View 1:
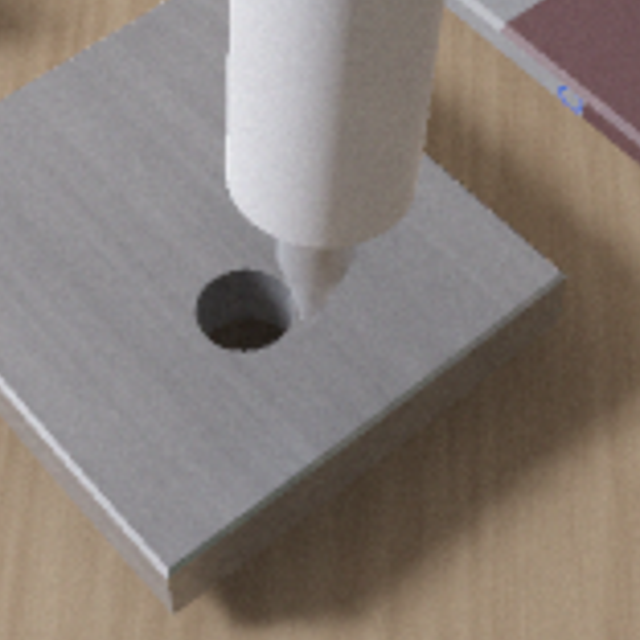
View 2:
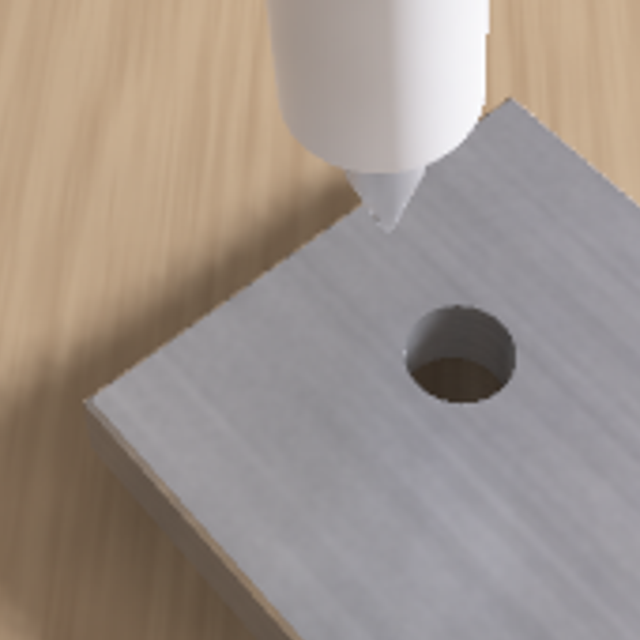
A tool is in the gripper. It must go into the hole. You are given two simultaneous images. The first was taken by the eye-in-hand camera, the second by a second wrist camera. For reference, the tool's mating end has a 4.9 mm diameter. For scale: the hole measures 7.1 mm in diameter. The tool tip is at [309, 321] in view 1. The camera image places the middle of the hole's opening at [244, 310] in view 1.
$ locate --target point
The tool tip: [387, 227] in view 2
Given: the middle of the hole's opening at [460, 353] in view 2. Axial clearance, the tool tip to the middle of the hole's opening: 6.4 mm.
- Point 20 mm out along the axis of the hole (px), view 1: [234, 130]
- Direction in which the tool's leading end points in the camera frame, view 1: [-0.06, 0.67, 0.74]
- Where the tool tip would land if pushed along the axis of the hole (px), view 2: [384, 283]
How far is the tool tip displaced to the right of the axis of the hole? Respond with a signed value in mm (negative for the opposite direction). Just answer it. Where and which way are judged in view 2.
-5
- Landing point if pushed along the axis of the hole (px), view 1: [309, 371]
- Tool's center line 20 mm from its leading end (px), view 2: [378, 30]
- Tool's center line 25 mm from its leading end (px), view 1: [332, 52]
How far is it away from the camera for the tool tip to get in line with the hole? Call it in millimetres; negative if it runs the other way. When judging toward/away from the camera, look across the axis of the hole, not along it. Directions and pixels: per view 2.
-5
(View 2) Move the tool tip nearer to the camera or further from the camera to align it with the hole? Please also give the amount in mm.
Nearer, 5 mm
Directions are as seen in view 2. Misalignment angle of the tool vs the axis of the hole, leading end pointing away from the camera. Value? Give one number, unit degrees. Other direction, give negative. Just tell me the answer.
3
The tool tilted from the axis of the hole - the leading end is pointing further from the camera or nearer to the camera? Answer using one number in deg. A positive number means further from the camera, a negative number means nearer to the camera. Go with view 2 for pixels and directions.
3
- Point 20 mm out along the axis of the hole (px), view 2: [481, 163]
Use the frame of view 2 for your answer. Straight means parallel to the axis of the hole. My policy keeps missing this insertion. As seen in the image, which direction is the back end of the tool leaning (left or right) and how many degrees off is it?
Left, 3 degrees
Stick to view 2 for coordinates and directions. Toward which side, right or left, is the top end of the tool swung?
left
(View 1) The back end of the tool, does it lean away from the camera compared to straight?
Yes
